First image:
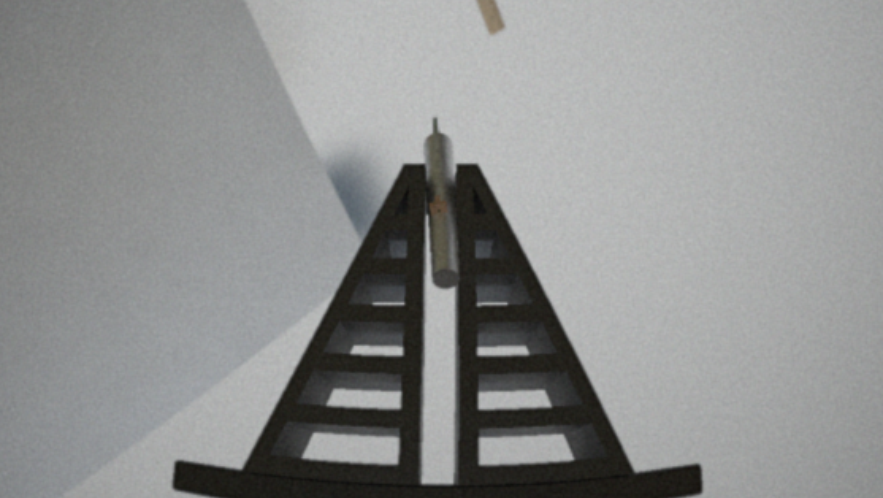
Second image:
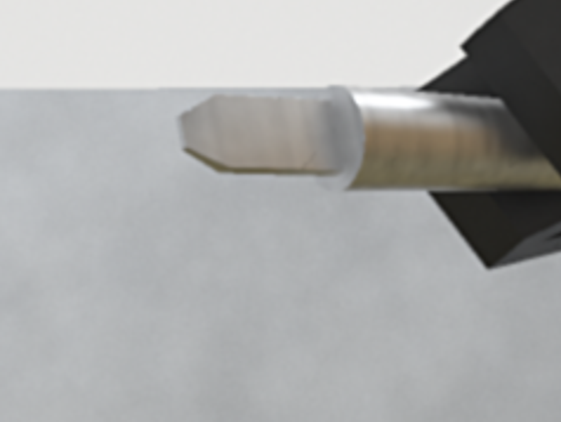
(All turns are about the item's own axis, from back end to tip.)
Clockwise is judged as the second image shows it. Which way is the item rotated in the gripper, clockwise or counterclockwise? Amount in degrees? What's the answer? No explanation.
clockwise, 12 deg
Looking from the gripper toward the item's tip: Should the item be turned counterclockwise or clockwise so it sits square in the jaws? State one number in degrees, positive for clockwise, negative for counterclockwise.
12
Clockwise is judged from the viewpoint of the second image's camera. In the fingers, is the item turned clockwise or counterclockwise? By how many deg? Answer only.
clockwise, 12 deg
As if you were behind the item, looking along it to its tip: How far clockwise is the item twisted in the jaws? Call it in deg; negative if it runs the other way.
-12
